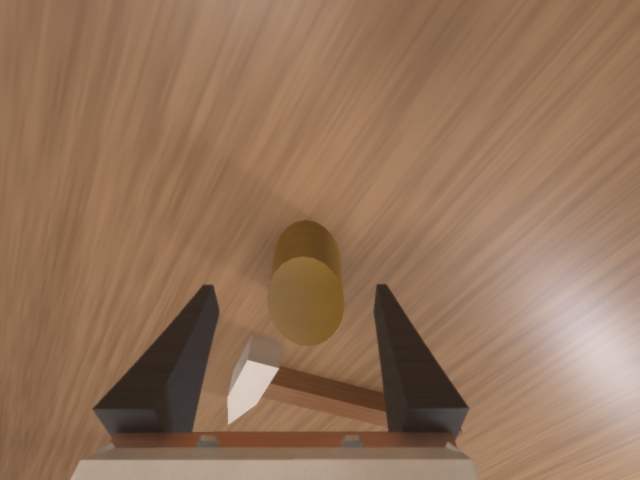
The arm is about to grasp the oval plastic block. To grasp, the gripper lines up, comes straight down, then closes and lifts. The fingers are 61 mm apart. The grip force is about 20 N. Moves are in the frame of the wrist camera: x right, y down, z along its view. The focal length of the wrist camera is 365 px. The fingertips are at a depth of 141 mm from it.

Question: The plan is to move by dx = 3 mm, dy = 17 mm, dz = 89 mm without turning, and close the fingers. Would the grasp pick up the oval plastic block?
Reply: Yes.
